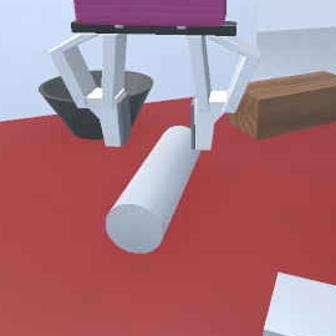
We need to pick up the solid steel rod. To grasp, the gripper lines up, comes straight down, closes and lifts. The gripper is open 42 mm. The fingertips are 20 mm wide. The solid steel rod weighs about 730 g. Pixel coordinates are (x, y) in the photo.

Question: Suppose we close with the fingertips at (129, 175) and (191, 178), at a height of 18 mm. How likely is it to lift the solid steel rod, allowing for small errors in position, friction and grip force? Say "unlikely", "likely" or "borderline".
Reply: borderline
